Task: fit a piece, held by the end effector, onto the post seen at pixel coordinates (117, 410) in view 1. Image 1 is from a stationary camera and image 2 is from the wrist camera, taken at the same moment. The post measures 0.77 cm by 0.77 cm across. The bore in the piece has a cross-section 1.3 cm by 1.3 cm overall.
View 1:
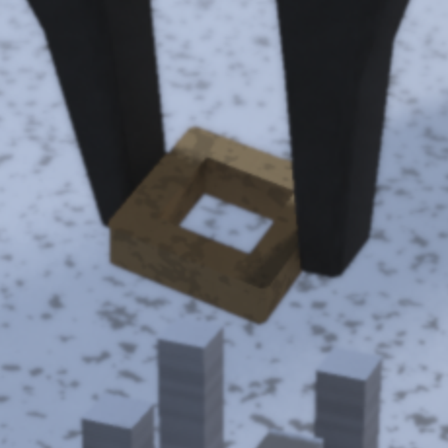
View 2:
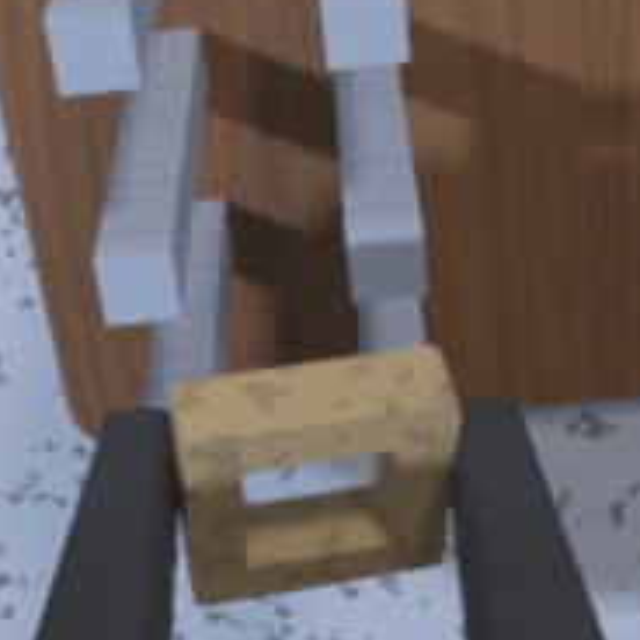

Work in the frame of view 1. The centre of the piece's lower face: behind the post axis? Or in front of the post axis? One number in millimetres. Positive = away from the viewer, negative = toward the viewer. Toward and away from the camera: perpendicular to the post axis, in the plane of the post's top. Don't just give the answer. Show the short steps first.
View 1: leading end at (225, 241), post at (117, 410)
View 2: leading end at (305, 449), post at (138, 289)
Let g be the gap along the axis, d the offset away from view 1's camera, and s the offset to the right in view 1
s ≈ 14.8 mm
In view 1 it looks 21.3 mm out along the axis: 0.86 g + 0.51 d - 0.02 s = 21.3
In view 2 it looks 11.3 mm out along the axis: 0.5 g - 0.65 d - 0.58 s = 11.3
Solving: g = 29.7 mm, d = -7.7 mm
Final answer: -7.7

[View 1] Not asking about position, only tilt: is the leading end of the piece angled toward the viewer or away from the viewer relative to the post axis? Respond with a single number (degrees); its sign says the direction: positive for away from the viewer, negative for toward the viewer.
19

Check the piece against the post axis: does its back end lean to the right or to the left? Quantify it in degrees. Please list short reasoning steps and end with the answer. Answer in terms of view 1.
Leading end at (225, 241)
10 mm back along its center line: (228, 184)
If it were straight, that would be at (225, 170)
The difference has a component of 2.2 px to the right
At about 7.93 px/mm, that's 2.2 / 7.93 = 0.3 mm
Its back end leans asin(0.3 / 10) = 2° that way, so its leading end points to the left
Final answer: Right, 2°

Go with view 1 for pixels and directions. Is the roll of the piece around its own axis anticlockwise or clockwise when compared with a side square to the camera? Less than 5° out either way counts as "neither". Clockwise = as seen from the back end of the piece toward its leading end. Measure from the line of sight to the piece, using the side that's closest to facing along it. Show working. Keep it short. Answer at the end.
Across its leading end, its midline runs from (149, 211) to (303, 273)
Square to the camera, that would run from (138, 237) to (312, 246)
So it's rolled about 26° clockwise
Final answer: Clockwise

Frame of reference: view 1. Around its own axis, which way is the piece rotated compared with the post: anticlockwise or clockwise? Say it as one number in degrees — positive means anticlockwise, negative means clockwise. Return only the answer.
-5

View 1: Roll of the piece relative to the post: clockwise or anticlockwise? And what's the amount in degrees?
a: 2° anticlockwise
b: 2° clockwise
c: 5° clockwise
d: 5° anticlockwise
c
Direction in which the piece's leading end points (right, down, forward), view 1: [-0.03, 0.68, 0.73]
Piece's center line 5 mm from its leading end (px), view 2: (317, 494)
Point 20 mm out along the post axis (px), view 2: (121, 398)
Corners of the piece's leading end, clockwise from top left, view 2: (168, 381), (440, 341), (424, 507), (182, 547)
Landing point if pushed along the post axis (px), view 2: (302, 281)
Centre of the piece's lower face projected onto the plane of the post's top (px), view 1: (225, 437)

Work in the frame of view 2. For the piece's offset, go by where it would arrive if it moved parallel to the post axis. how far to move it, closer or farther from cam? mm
farther, 2.4 mm

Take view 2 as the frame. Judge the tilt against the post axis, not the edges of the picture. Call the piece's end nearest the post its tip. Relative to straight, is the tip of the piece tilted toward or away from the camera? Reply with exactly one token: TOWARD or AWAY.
TOWARD

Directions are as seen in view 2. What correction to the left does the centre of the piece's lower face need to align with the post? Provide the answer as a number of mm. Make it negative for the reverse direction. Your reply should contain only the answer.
16.5
